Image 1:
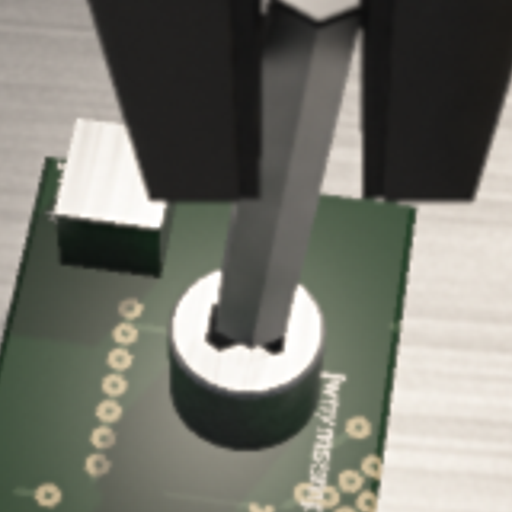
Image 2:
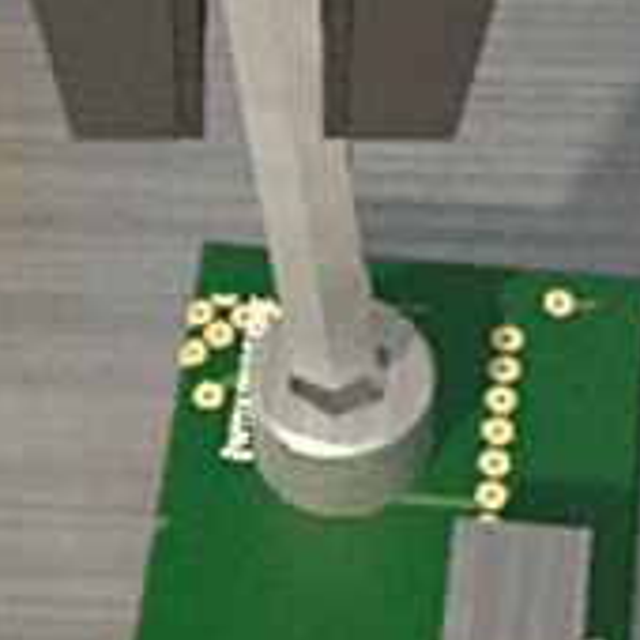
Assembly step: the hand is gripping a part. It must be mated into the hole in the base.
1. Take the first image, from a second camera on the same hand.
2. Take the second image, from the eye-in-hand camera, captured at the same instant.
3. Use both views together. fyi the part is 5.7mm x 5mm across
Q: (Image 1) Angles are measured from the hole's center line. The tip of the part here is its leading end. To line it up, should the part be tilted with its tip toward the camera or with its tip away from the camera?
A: Tilt it 5° with its tip toward the camera.
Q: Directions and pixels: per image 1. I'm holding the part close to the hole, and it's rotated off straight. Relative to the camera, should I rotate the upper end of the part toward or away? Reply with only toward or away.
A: away
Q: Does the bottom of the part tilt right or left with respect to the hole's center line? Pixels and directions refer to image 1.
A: Left
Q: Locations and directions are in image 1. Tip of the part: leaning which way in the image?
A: Left
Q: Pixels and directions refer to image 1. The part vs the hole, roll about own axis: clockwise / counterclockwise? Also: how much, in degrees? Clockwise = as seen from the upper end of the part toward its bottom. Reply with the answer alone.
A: 8 deg counterclockwise
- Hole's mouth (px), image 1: (247, 328)
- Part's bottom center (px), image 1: (251, 316)
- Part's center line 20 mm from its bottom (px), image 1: (282, 164)
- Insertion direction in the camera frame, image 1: [-0.05, 0.48, 0.88]
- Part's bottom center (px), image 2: (335, 356)
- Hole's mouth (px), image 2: (339, 370)
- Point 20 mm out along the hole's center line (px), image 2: (332, 170)
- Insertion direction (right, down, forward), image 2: [0.05, 0.49, 0.87]
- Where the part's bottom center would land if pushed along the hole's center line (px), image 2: (335, 370)
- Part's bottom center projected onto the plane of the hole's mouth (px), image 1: (250, 328)
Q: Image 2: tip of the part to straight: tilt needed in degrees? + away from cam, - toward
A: +5°
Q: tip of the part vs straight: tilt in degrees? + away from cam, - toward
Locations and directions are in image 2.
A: -5°
